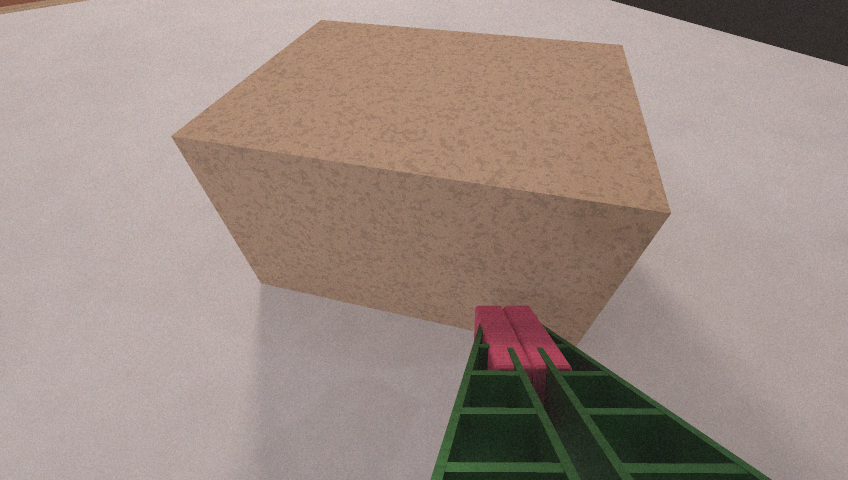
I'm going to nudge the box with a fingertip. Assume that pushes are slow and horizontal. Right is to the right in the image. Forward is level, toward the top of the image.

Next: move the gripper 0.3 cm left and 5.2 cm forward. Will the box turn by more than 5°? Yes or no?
Yes

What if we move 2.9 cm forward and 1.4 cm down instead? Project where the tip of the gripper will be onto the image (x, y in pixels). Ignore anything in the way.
(484, 283)

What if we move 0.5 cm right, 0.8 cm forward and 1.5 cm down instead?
(505, 334)

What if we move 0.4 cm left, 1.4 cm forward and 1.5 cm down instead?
(478, 318)
